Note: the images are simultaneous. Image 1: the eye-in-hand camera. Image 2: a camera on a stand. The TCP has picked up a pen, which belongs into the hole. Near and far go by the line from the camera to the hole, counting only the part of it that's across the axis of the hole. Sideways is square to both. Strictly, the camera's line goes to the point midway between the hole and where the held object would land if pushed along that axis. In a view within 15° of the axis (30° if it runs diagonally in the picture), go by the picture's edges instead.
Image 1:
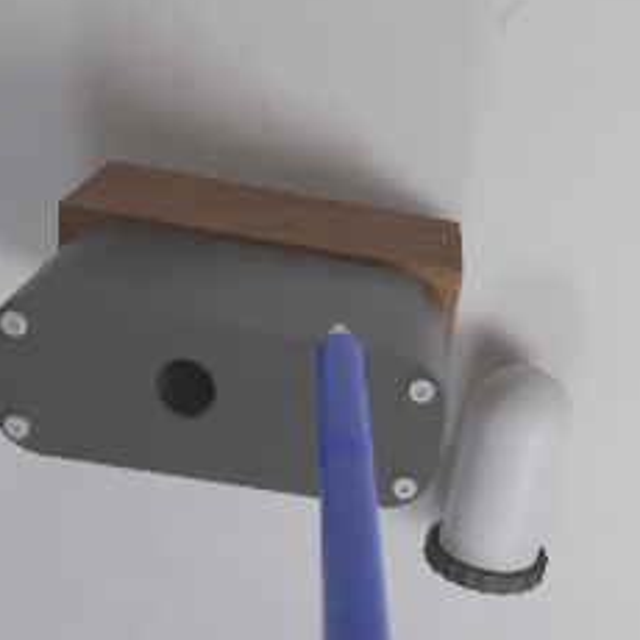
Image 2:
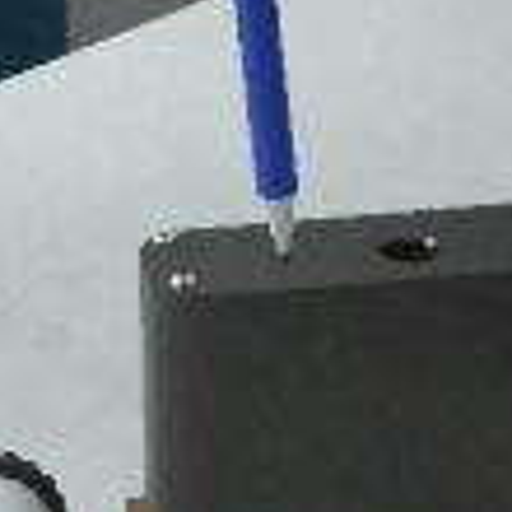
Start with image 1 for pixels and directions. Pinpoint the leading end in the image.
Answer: [338, 322]

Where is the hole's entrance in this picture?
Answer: [184, 388]

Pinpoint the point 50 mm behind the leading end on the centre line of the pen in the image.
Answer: [345, 449]

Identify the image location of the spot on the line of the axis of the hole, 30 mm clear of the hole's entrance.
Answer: [150, 454]

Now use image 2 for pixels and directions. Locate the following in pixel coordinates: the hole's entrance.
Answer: [410, 249]

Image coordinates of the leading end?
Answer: [286, 269]

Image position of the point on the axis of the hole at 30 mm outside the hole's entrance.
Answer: [412, 93]

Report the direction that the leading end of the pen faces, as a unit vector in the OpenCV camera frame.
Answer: [0.12, 0.92, 0.38]

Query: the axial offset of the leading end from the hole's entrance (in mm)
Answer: 7 mm

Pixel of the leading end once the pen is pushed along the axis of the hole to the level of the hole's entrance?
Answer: [286, 303]

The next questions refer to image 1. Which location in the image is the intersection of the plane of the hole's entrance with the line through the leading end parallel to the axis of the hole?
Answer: [340, 311]

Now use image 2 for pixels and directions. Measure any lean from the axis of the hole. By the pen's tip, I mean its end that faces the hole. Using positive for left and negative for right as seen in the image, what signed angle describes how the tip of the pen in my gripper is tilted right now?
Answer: -6°

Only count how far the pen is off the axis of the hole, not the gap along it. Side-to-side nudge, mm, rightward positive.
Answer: 22 mm

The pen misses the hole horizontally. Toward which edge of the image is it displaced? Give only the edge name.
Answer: left

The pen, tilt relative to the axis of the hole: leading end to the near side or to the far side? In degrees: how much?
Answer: 0 deg

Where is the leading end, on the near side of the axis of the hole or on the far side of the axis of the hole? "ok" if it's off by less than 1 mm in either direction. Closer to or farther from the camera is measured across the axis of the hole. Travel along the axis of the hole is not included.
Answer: Near side

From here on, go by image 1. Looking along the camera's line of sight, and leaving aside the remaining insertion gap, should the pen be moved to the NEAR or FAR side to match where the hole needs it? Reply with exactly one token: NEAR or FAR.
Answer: FAR
